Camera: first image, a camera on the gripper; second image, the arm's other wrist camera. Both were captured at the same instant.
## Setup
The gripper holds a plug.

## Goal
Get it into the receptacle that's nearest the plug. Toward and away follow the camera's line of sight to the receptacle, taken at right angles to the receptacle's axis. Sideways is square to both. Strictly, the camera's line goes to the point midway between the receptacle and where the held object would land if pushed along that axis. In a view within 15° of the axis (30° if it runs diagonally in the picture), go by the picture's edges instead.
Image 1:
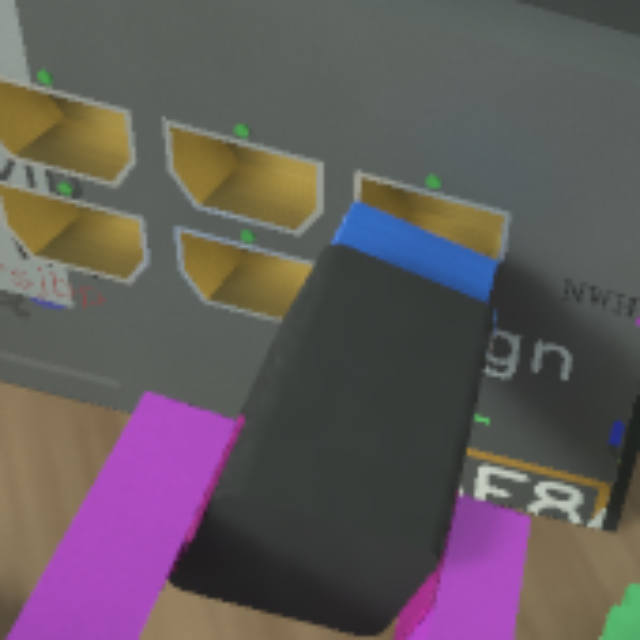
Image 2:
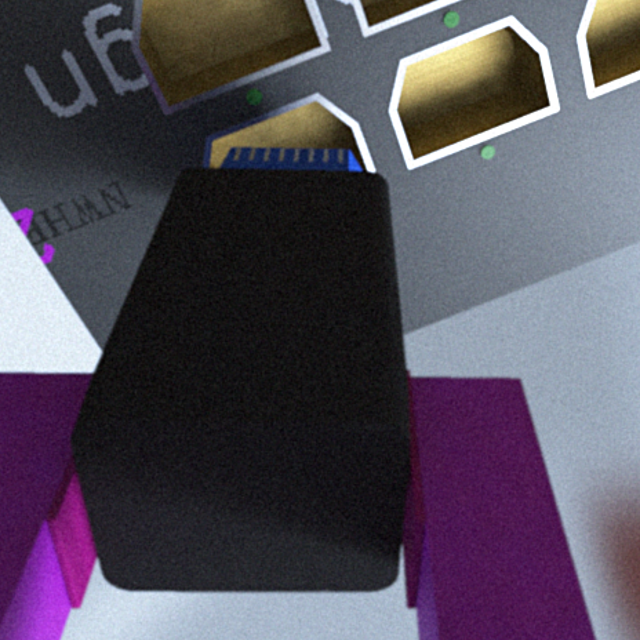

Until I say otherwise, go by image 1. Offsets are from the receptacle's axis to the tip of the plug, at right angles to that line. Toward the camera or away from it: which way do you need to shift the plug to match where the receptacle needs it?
Away
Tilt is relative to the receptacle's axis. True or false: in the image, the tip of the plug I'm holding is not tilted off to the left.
False
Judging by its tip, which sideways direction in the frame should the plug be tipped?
Right
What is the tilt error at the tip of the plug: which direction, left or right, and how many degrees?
Left, 9°
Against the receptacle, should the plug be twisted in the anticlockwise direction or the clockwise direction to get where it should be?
anticlockwise
